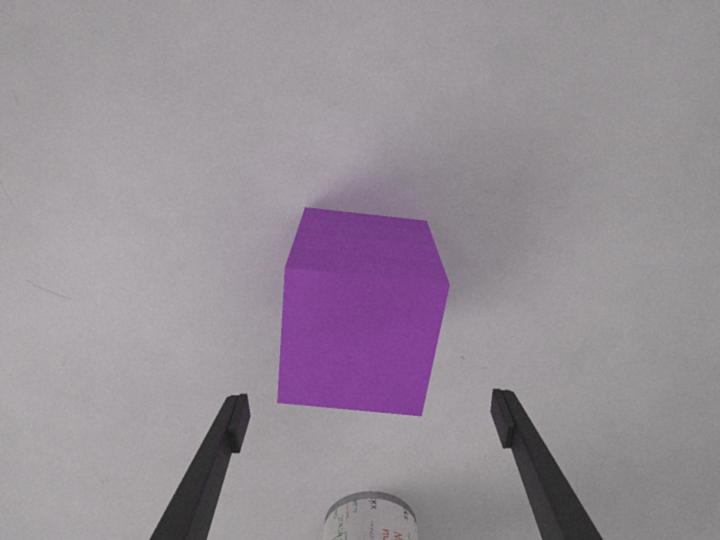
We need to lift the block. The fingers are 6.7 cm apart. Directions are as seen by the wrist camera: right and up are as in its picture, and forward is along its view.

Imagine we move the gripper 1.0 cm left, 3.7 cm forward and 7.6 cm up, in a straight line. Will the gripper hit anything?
No

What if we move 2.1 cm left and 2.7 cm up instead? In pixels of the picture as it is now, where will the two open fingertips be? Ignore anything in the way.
[172, 306] and [413, 301]

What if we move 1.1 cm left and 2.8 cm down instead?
[209, 504] and [450, 500]

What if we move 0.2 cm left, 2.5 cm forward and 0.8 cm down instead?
[260, 408] and [464, 404]

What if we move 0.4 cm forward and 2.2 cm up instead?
[252, 322] and [487, 317]

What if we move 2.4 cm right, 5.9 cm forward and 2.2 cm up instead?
[342, 307] and [511, 304]

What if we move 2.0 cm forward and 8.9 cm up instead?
[263, 107] and [474, 101]

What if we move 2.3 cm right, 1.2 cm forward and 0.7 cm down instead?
[335, 417] and [558, 413]

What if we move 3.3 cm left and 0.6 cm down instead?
[132, 426] and [372, 421]
